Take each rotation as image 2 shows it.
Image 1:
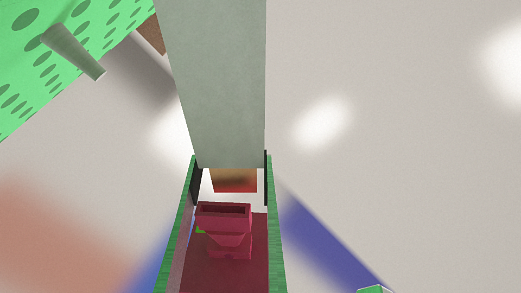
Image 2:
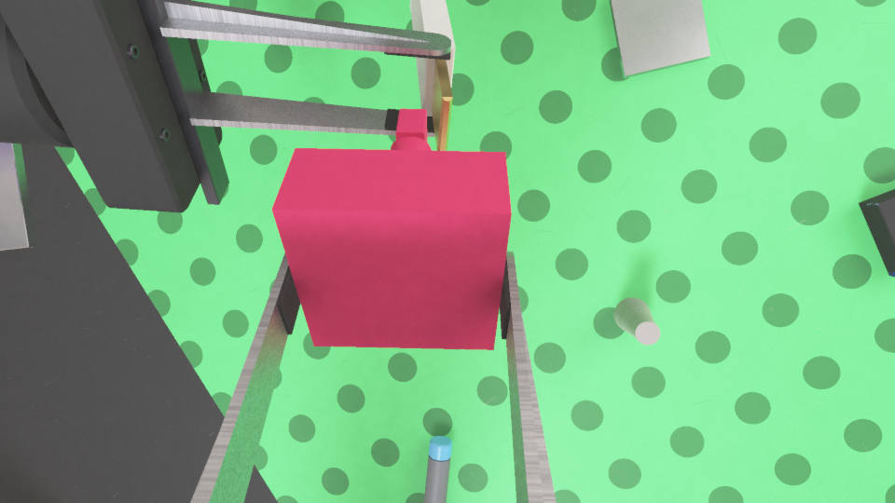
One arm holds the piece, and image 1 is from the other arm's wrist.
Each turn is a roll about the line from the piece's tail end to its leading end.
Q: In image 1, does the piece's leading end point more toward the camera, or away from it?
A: toward

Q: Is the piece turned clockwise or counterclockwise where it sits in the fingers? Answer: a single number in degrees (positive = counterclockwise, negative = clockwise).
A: 0.0

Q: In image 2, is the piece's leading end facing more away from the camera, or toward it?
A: away
